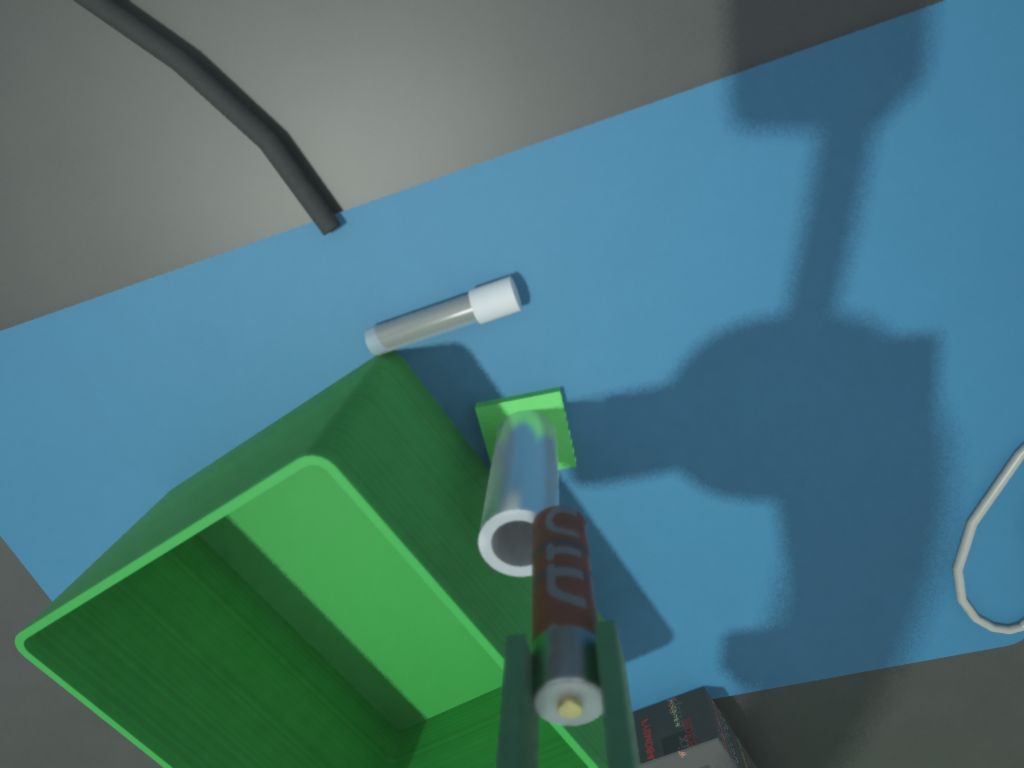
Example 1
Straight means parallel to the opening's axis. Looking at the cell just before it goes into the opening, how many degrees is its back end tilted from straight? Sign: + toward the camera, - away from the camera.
-5°
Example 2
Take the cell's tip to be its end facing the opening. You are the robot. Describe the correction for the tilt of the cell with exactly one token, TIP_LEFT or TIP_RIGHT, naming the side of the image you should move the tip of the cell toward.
TIP_RIGHT
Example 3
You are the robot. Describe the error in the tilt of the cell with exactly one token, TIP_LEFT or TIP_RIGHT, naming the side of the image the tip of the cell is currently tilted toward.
TIP_LEFT
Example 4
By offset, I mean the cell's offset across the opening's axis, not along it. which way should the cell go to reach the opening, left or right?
left
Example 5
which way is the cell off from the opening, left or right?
right
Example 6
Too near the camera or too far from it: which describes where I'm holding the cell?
Too near the camera.
